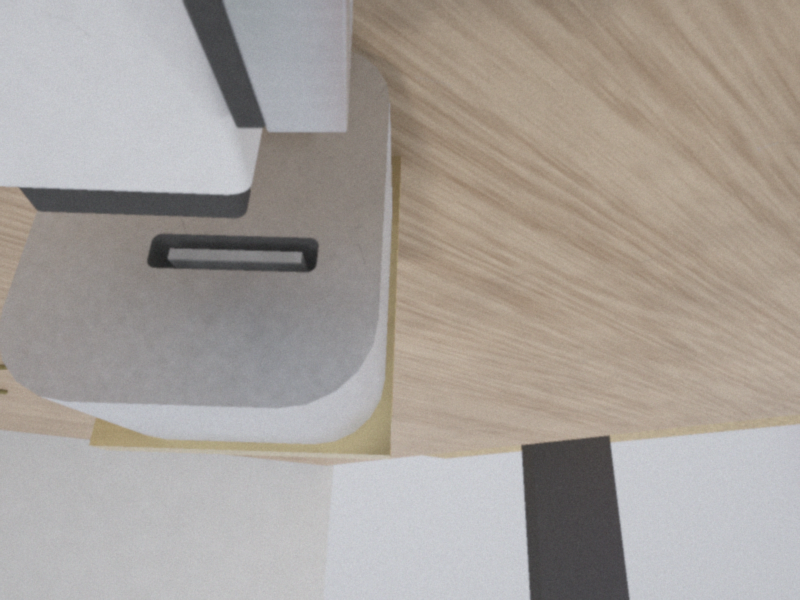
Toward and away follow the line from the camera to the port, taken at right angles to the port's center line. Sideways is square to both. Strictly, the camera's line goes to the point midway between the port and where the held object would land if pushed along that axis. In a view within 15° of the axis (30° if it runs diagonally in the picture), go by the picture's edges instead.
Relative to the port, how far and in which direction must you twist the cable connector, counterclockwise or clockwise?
Twist it 1.8° clockwise.
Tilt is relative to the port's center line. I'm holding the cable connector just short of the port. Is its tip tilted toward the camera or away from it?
Toward the camera.
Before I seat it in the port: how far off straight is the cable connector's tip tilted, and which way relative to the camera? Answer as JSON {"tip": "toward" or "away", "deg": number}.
{"tip": "toward", "deg": 4.8}
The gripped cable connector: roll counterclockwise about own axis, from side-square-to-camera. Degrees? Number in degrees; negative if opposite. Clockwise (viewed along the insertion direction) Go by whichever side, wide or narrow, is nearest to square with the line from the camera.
-32.1
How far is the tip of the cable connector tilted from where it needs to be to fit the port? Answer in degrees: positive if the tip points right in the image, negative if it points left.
-7.7°
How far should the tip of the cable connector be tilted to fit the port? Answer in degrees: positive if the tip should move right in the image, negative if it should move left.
+7.7°
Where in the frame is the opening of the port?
(233, 252)
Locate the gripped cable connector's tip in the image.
(145, 199)
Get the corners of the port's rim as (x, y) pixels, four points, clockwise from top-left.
(153, 233), (319, 237), (316, 272), (144, 267)
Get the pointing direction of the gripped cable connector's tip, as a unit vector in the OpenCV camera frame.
[-0.06, 0.52, 0.85]
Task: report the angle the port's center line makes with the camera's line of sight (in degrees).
32.8 deg
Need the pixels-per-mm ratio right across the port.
7.5
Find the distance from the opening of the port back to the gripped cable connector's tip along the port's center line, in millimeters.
13.8 mm
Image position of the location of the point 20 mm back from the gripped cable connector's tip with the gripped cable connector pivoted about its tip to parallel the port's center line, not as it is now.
(32, 52)
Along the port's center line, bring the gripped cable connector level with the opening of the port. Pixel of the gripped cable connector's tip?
(190, 256)
